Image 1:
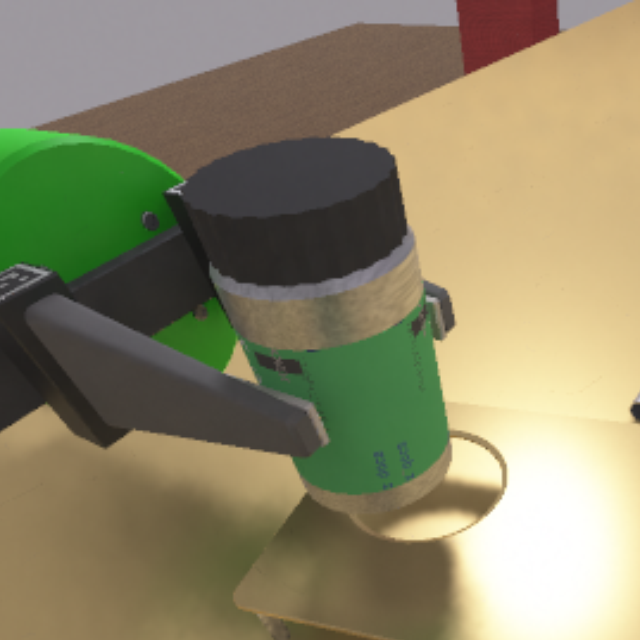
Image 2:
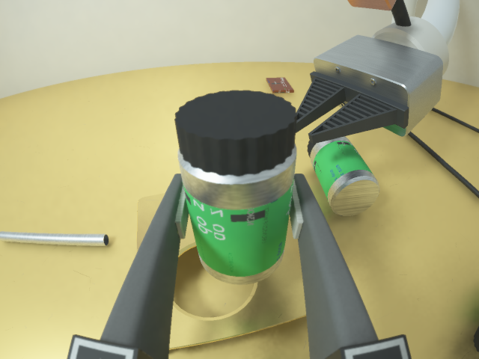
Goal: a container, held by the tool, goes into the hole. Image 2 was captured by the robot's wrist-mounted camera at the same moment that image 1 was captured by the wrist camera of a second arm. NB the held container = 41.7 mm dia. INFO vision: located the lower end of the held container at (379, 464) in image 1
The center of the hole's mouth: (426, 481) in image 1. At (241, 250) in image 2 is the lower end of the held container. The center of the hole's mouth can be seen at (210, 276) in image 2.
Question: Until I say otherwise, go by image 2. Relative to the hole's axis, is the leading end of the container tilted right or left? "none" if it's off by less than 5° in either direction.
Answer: none
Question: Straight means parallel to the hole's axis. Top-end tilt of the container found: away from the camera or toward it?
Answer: The top end is tilted 2° away from the camera.
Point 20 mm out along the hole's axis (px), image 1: (413, 431)
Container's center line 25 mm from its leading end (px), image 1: (356, 389)
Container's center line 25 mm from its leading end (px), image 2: (239, 215)
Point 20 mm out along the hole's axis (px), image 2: (205, 257)
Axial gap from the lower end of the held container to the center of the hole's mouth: 22.1 mm
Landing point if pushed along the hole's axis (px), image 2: (242, 272)
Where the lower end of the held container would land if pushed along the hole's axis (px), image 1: (397, 519)
